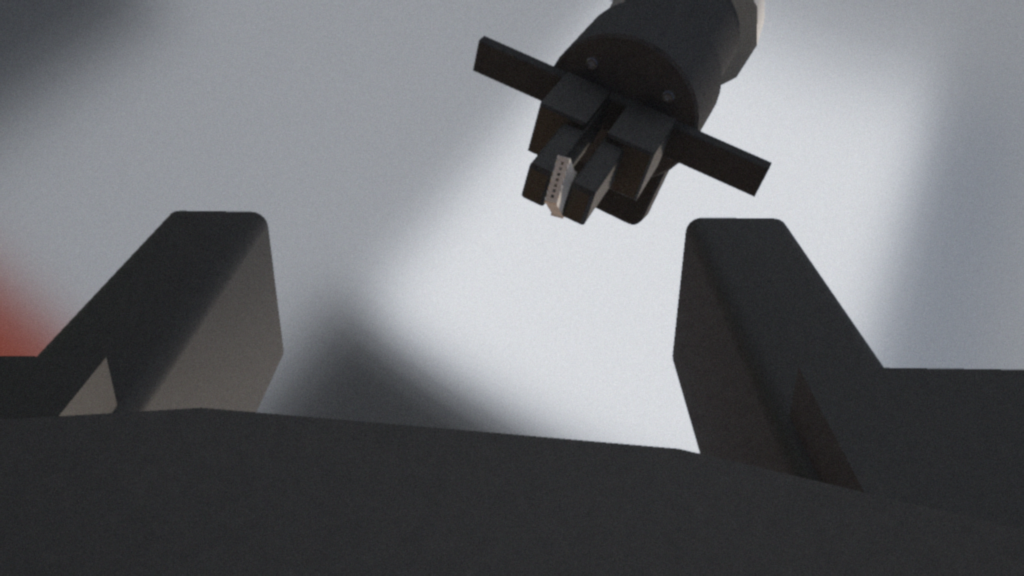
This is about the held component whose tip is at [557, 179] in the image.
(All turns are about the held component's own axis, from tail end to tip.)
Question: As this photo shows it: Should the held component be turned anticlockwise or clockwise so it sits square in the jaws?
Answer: clockwise

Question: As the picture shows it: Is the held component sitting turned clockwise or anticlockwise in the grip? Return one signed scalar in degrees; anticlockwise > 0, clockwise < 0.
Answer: 10.2

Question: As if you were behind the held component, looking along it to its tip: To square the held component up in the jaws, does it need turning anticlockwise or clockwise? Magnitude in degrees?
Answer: 10.2 degrees anticlockwise

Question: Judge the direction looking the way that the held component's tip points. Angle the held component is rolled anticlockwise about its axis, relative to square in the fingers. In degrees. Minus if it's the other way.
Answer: -10.2
